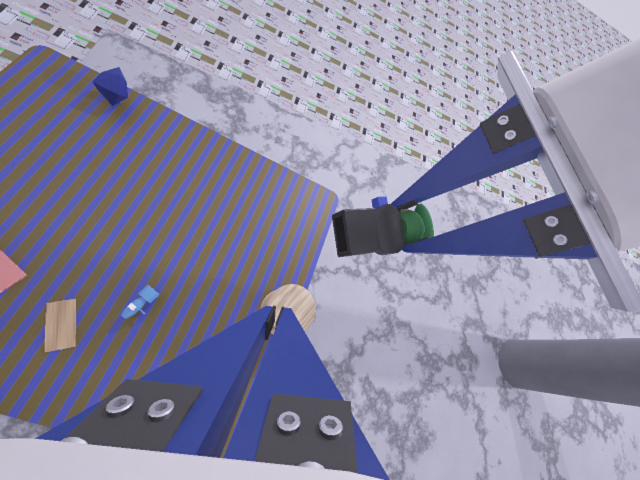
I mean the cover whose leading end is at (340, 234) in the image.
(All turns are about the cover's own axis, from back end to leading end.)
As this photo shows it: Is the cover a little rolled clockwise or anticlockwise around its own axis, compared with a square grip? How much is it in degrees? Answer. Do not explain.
12° clockwise

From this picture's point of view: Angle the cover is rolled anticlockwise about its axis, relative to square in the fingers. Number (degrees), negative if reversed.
-12
